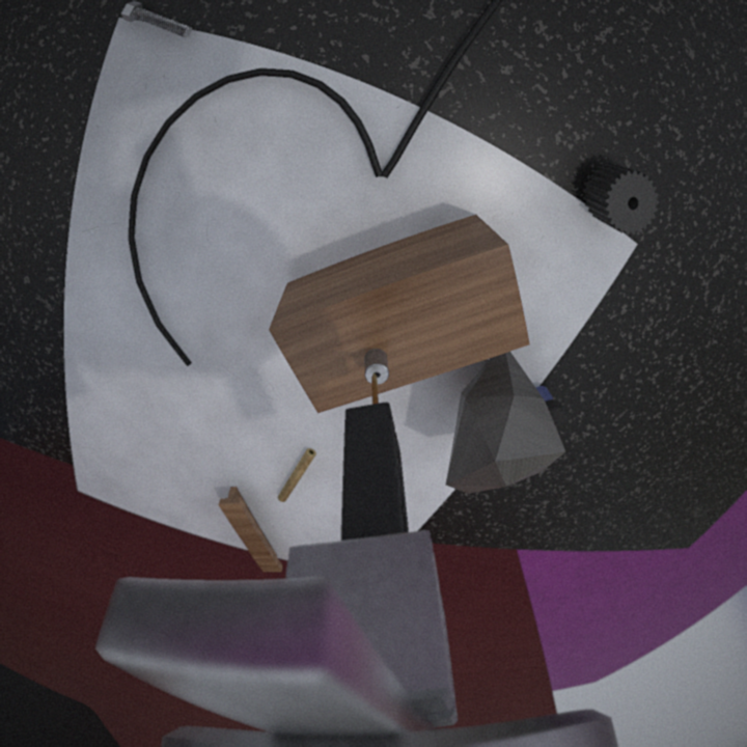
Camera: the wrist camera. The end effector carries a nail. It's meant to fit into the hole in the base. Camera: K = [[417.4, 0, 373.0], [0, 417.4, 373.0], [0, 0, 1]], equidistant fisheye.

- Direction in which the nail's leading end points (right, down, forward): [-0.03, -0.57, 0.82]
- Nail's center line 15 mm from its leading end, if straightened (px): (375, 400)
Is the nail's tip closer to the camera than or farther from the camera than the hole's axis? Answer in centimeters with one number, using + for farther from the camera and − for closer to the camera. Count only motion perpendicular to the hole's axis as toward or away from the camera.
-0.11
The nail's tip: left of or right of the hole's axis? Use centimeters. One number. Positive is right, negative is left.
-0.10
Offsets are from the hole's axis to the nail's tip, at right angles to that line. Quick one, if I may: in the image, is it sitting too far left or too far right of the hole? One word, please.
left
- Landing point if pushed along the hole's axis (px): (373, 372)
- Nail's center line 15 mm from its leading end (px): (375, 400)
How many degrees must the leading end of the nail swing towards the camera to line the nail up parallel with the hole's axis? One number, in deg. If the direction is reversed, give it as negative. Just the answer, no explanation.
0
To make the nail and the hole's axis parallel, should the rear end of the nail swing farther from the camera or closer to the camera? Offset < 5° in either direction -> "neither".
neither
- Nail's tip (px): (373, 372)
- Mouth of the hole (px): (376, 375)
